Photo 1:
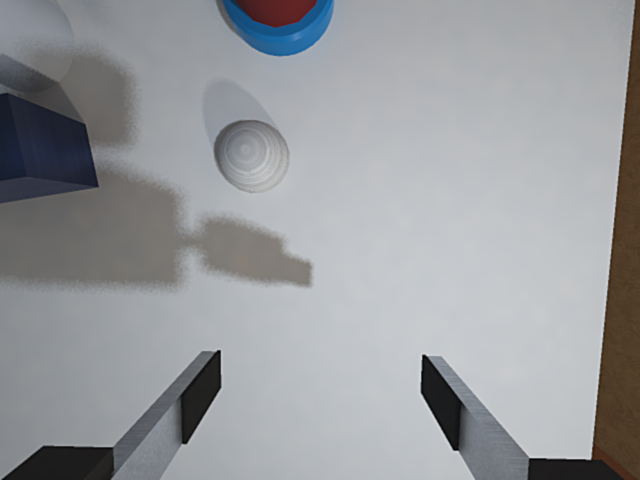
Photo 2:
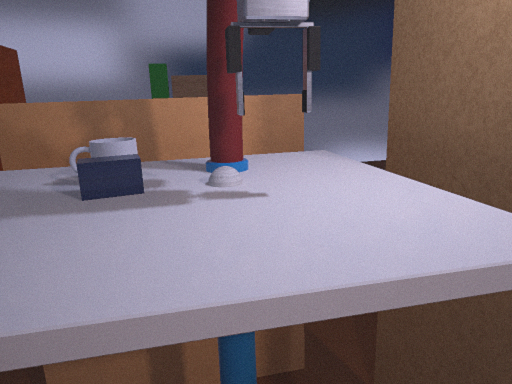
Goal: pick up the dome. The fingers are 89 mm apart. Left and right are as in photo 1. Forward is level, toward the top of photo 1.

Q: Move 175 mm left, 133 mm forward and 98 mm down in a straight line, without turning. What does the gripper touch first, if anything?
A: The block
